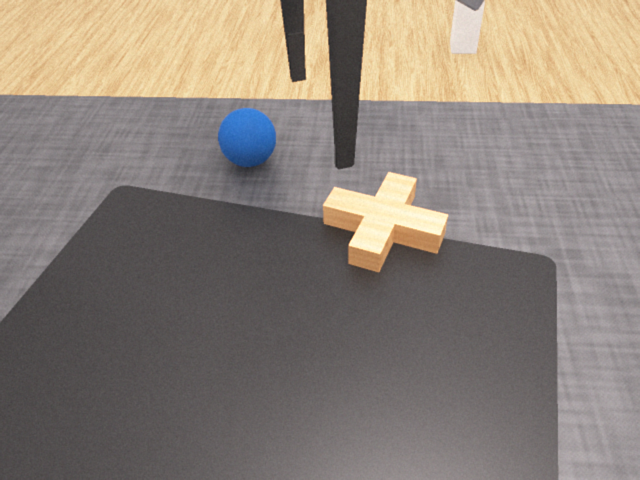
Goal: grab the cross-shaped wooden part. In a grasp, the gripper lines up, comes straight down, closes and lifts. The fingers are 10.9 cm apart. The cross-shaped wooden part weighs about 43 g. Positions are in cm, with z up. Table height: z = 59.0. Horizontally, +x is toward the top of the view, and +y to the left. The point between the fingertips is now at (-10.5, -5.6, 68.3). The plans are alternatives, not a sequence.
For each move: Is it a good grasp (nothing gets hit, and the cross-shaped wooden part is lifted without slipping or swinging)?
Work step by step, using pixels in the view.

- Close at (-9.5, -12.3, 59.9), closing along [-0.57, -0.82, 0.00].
Open fingertips: (349, 177) and (470, 225)
Their height above the table: 0.9 cm
Way in: clear.
The fingers overlap it by 1.0 cm from their tips.
Width at the pads: 2.3 cm
Once gripped, the pads press on it head-on.
Weight: about 43 g
Center of mass: (384, 219), 3.0 cm horizontally from the middle of where it's gripped
The pads can hold that.
Answer: Yes

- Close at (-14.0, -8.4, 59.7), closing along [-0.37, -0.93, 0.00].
Open fingertips: (293, 227) and (432, 261)
Their height above the table: 0.7 cm
Way in: clear.
The fingers overlap it by 1.2 cm from their tips.
Width at the pads: 2.5 cm
Once gripped, the pads press on it about 5° from head-on.
Weight: about 43 g
Center of mass: (384, 219), 2.9 cm horizontally from the middle of where it's gripped
The pads can hold that.
Answer: Yes

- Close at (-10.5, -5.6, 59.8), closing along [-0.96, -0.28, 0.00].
Open fingertips: (305, 171) and (344, 259)
Their height above the table: 0.8 cm
Way in: clear.
The fingers overlap it by 1.1 cm from their tips.
They only catch its edge, so the first finger pushes it aside.
Answer: No
